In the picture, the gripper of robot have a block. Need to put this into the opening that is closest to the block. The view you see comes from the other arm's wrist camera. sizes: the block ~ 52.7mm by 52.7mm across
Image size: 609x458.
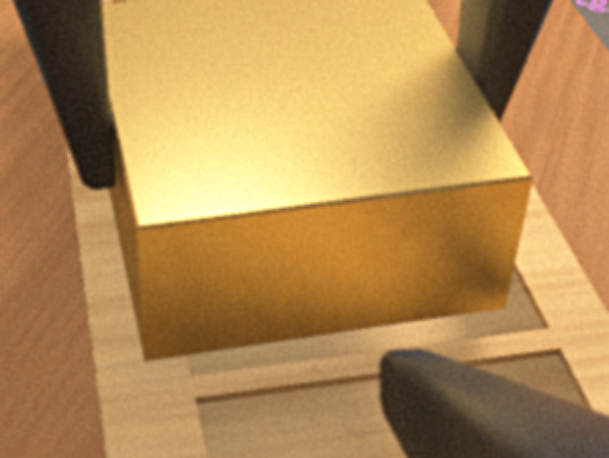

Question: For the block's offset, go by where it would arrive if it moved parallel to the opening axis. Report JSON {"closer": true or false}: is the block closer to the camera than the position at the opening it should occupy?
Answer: {"closer": true}
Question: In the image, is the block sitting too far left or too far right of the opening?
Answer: Left
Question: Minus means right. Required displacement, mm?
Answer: -7.2 mm
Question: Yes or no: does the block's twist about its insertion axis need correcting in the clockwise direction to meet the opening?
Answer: Yes
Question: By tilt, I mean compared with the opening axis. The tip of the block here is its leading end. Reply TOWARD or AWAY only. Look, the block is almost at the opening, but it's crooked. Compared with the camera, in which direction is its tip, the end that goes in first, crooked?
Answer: AWAY
